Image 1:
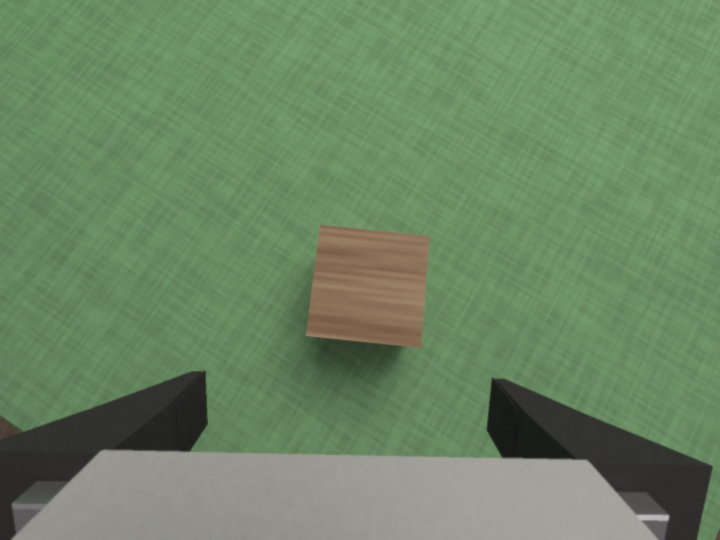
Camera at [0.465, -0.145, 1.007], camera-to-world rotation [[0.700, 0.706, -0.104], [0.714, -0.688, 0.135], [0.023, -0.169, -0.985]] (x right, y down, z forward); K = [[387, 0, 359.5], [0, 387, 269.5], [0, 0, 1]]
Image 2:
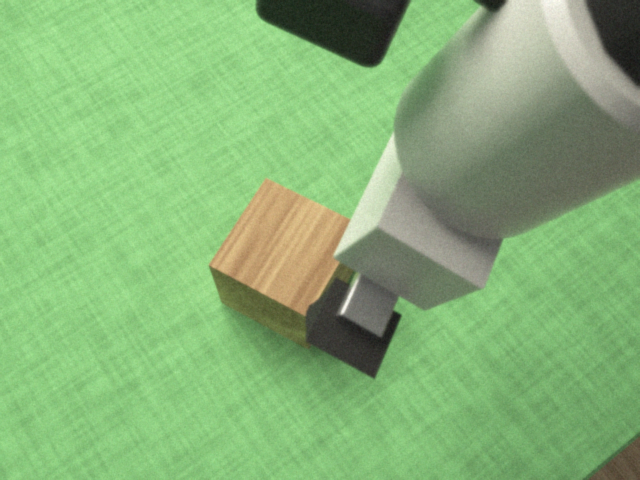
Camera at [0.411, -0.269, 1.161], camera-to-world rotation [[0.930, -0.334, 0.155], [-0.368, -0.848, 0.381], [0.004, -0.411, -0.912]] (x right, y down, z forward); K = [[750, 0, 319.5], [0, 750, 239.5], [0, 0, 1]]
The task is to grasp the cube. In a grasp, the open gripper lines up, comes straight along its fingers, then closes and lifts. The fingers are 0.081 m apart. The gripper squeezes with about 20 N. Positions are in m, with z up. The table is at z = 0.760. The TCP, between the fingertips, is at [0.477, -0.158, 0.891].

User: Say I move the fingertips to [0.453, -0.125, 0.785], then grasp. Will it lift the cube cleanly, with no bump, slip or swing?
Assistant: Yes.

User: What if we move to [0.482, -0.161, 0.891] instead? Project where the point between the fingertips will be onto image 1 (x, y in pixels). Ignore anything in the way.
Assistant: [351, 419]

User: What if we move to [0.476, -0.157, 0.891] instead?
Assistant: [349, 393]
